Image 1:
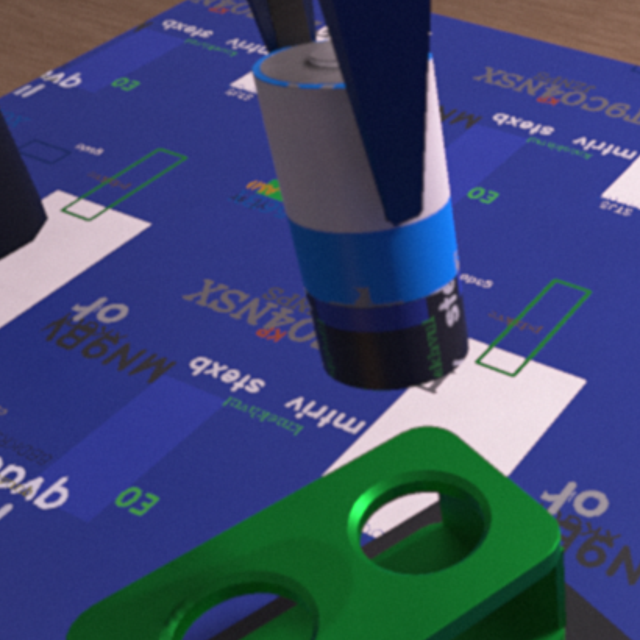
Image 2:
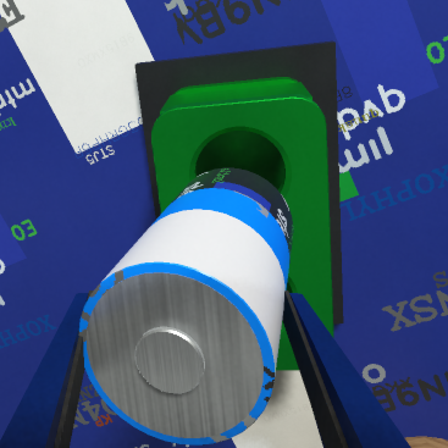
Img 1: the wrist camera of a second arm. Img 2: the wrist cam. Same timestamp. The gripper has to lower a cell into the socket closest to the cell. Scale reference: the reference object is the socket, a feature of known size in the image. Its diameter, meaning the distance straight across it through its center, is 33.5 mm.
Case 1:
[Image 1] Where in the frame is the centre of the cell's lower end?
(396, 353)

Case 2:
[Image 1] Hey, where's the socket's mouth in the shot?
(420, 520)

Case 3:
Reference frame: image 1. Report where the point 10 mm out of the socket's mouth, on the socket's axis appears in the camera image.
(414, 494)

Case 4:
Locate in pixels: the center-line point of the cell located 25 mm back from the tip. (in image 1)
(376, 246)

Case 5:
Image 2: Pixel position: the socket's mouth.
(239, 175)

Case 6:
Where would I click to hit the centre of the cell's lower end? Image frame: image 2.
(231, 225)

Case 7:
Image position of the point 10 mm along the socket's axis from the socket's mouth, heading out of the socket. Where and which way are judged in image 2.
(239, 185)

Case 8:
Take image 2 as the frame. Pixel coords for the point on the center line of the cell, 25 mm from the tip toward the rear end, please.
(213, 264)

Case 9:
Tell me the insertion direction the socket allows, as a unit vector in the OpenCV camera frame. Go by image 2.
[0.14, -0.29, 0.95]

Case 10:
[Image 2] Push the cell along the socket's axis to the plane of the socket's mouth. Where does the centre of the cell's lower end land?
(232, 166)

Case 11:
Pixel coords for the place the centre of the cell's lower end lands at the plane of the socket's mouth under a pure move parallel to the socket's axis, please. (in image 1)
(425, 508)

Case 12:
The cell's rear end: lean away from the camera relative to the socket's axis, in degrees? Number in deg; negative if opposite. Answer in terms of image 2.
-4

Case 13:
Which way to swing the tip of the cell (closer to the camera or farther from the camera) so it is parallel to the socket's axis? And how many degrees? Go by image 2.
4° closer

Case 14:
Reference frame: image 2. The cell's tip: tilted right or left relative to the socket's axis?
right

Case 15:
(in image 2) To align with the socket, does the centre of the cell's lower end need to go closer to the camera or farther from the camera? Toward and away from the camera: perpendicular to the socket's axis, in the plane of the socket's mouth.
farther

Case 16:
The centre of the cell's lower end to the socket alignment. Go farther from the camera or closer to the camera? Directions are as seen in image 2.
farther
